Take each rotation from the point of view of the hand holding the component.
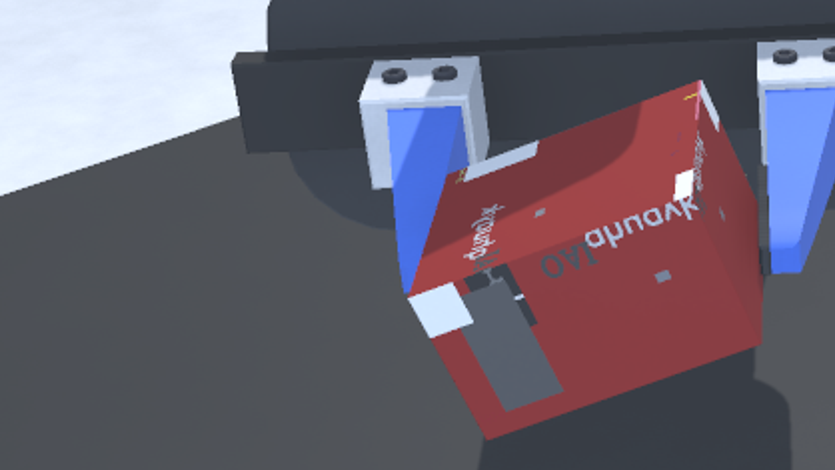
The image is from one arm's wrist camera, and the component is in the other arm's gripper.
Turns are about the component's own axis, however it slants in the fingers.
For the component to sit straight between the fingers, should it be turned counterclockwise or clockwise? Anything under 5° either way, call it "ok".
Counterclockwise

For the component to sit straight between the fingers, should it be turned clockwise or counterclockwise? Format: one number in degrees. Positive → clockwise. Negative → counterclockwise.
-19
